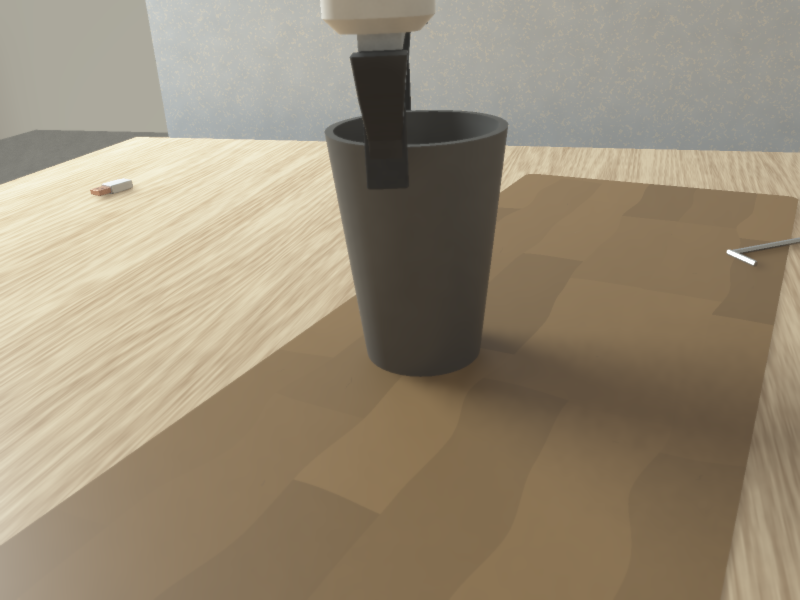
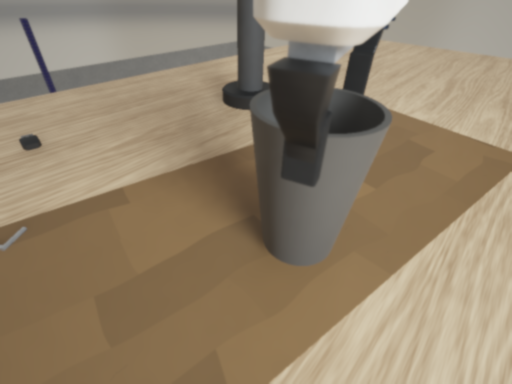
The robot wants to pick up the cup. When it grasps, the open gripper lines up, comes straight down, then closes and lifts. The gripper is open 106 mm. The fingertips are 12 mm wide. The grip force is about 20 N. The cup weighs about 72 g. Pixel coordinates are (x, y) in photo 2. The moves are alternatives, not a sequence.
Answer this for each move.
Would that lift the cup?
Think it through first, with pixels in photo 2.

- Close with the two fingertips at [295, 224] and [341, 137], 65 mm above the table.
Way in: clear.
The fingers overlap it by 39 mm from their tips.
Width at the pads: 72 mm
Once gripped, the pads press on it about 5° from head-on.
Weight: about 72 g
Center of mass: [305, 185], 10 mm horizontally from the middle of where it's gripped
The pads can hold that.
Answer: Yes.

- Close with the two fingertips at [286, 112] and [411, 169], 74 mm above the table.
Way in: clear.
The fingers overlap it by 31 mm from their tips.
They only catch its edge, so the first finger pushes it aside.
Answer: No.

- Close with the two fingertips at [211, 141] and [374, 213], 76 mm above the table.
Way in: clear.
The fingers overlap it by 29 mm from their tips.
They meet a corner or a slope.
That's too steep for friction to hold.
Answer: No.

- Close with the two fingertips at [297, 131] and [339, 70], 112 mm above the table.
Way in: clear.
Between the pads: nothing. They close 7 mm short of it.
Answer: No.

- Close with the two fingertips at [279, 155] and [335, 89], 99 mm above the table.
Way in: clear.
The fingers overlap it by 5 mm from their tips.
Width at the pads: 74 mm
Once gripped, the pads press on it head-on.
Weight: about 72 g
Center of mass: [305, 185], 9 mm horizontally from the middle of where it's gripped
The pads can hold that.
Answer: Yes.

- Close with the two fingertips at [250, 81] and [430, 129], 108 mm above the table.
Way in: clear.
Between the pads: nothing. They close 3 mm short of it.
Answer: No.

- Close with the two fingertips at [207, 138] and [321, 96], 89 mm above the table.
Way in: clear.
The fingers overlap it by 15 mm from their tips.
They meet a corner or a slope.
That's too steep for friction to hold.
Answer: No.

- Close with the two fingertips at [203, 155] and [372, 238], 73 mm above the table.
Way in: clear.
The fingers overlap it by 32 mm from their tips.
They meet a corner or a slope.
That's too steep for friction to hold.
Answer: No.
